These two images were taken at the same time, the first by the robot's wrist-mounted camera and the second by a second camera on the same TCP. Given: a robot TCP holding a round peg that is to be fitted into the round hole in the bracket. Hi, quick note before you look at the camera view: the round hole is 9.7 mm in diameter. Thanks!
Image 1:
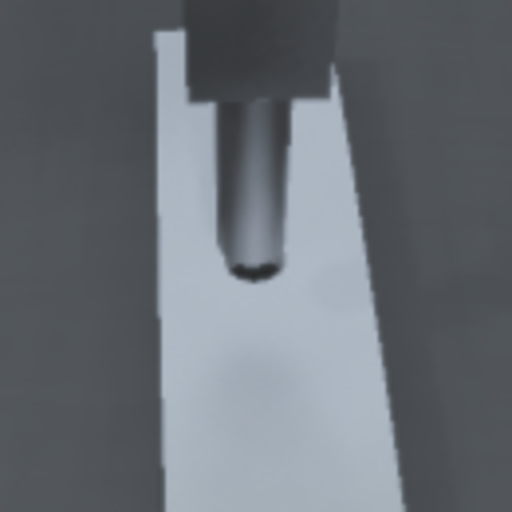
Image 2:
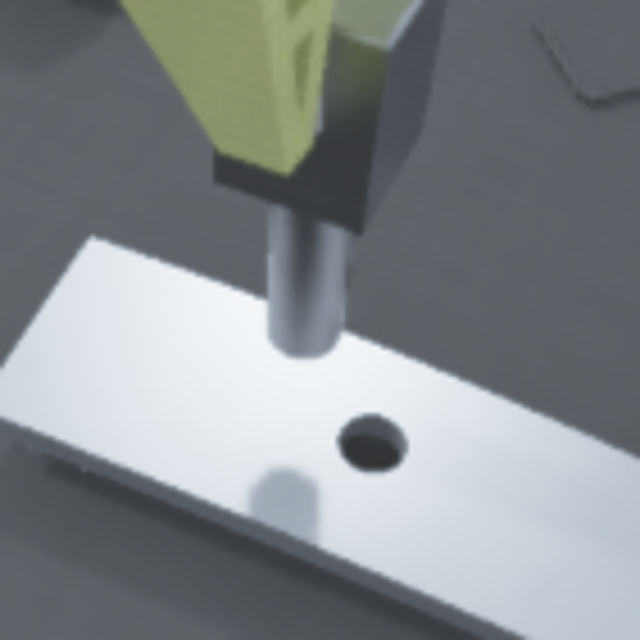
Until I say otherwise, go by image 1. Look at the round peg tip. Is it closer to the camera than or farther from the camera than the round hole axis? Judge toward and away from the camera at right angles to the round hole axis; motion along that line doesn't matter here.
Closer

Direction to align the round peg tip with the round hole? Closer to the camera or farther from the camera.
Farther
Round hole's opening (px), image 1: (255, 259)
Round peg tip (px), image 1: (250, 239)
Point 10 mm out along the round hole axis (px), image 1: (254, 215)
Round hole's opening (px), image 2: (372, 443)
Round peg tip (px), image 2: (304, 329)
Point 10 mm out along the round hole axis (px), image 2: (381, 403)
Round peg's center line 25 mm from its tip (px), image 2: (315, 203)
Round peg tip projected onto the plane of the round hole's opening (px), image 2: (295, 404)
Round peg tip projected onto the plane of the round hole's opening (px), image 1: (252, 317)
